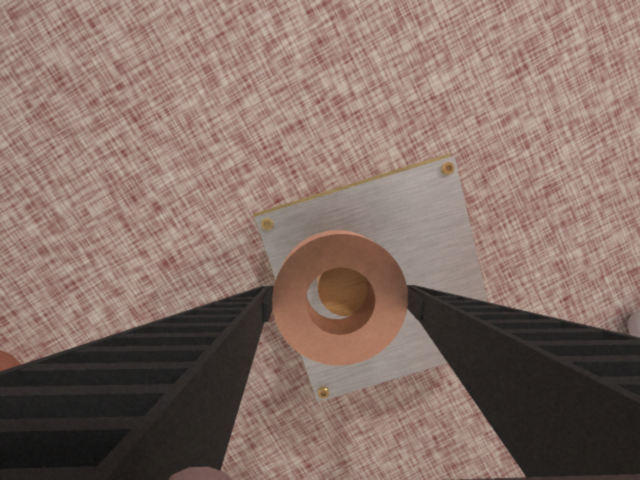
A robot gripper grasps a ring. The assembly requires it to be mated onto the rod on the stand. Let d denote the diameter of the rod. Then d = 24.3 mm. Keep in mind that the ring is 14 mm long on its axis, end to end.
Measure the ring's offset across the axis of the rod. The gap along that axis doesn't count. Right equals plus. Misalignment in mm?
-4 mm
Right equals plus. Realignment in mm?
4 mm
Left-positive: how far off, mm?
4 mm
